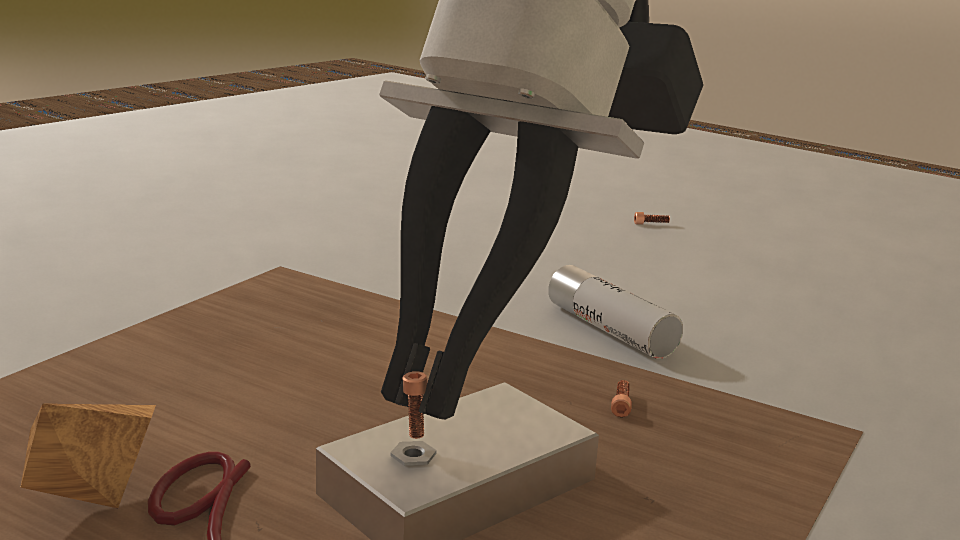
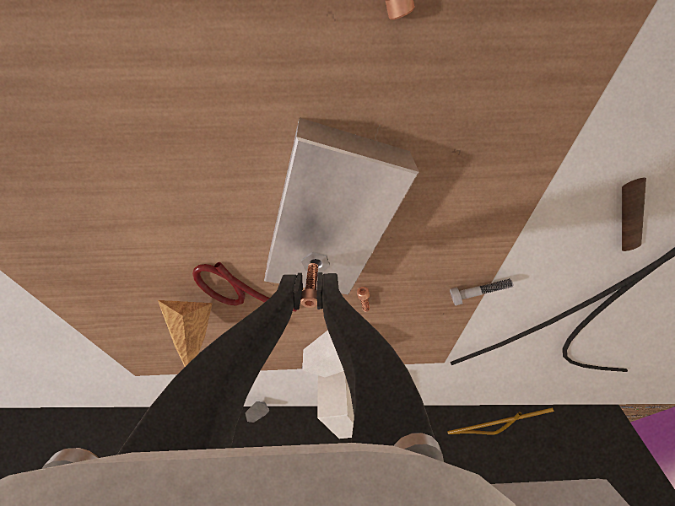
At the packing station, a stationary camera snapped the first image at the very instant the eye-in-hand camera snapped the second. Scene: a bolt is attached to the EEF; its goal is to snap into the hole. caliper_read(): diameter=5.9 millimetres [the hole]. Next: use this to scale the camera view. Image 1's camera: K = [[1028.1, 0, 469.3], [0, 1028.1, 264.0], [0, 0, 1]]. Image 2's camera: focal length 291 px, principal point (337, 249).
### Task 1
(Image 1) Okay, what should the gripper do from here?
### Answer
Swing the bolt's back end 3.2° to the right, pivoting on its tip. Shift the bolt 0.9 mm to the left and 3.1 mm toward the viewer. Then push it straight in.
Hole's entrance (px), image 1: (413, 451)
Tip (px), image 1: (416, 435)
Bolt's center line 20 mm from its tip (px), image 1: (414, 378)
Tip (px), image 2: (313, 266)
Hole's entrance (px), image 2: (315, 264)
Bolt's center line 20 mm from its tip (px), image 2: (309, 301)
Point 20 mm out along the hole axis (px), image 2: (315, 297)
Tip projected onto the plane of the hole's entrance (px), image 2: (313, 259)
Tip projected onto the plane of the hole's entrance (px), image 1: (416, 446)
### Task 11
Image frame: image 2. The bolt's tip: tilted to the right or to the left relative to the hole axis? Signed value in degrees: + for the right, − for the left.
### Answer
+3.2
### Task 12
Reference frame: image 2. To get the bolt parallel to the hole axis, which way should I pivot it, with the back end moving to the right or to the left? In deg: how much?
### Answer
Right, 3.2°
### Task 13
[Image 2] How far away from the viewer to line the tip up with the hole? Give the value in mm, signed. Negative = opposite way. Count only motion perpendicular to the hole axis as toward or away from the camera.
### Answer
+3.0
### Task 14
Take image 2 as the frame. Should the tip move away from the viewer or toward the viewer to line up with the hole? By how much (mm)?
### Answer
Away, 3.0 mm
